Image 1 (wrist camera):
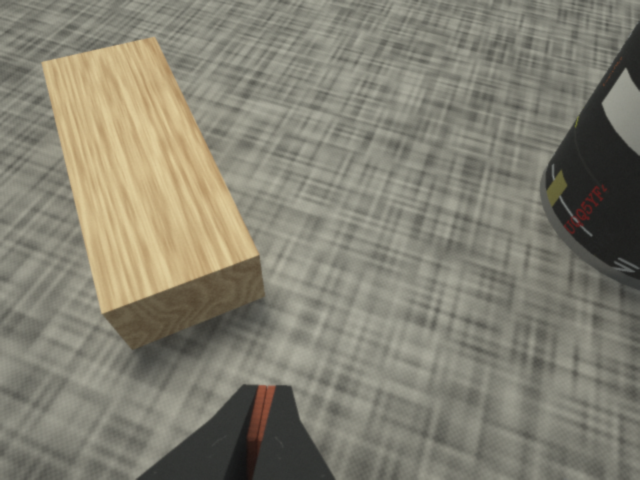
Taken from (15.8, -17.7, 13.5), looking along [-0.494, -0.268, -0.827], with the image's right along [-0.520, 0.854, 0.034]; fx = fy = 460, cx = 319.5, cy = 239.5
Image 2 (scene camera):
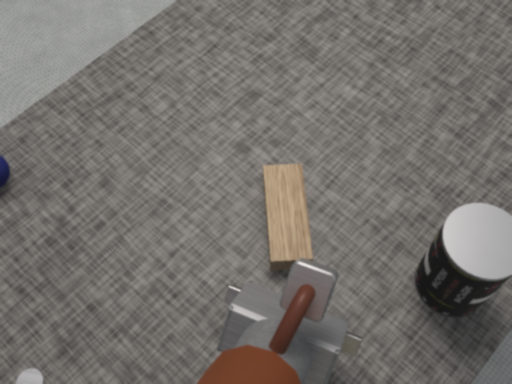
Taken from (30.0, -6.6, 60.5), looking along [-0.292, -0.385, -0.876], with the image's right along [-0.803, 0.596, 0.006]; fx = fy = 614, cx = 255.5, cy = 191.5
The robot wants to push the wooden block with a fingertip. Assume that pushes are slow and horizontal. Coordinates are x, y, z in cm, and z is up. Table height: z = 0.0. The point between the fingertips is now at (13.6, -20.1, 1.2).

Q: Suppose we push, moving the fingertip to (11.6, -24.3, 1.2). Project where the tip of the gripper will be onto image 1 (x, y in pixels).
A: (193, 270)

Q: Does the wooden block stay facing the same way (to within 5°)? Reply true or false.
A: true

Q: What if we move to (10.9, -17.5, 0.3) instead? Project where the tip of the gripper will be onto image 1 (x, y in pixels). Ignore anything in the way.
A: (398, 381)
